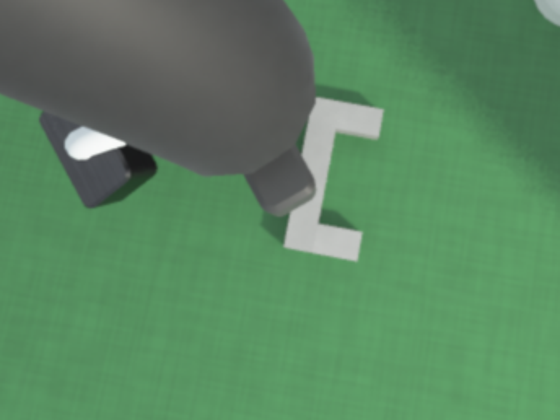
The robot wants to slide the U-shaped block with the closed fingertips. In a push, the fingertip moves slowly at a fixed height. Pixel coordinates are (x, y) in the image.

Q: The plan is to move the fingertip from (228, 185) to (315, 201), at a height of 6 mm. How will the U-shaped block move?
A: It slides, and turns counterclockwise by about 20° (seen from above).
